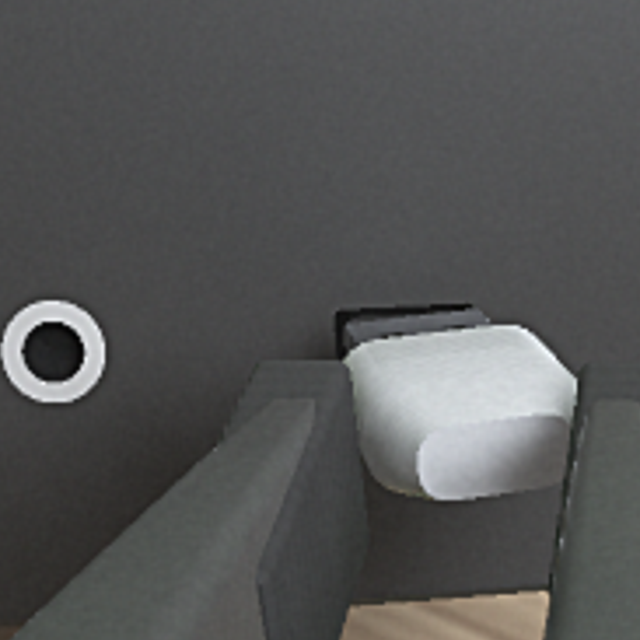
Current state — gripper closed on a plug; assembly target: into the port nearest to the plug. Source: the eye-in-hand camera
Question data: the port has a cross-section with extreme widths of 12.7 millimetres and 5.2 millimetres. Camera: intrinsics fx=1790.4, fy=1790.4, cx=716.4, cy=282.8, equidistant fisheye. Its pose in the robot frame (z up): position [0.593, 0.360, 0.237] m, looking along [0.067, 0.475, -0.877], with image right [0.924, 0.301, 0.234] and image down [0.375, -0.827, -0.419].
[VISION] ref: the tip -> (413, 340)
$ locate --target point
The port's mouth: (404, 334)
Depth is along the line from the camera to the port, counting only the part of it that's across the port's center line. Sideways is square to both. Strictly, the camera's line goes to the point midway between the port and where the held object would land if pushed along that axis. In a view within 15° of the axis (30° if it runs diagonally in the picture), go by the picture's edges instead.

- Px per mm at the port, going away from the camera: 10.7
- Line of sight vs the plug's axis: 19 degrees
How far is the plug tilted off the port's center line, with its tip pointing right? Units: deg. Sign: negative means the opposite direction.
-4
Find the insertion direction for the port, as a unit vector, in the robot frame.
[-0.29, 0.55, -0.78]
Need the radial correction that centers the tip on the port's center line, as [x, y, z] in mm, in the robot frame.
[0.4, -0.8, -0.7]
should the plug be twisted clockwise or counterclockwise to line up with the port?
clockwise
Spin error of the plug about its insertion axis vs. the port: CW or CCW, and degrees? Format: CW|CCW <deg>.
CCW 3
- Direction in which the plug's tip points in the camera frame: [-0.34, -0.23, 0.91]
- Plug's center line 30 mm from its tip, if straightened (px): (465, 453)
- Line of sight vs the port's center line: 17 degrees
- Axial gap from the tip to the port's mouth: 6.5 mm
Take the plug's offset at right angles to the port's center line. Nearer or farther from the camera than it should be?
nearer
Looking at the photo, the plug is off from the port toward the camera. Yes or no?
Yes
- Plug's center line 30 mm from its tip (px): (492, 450)
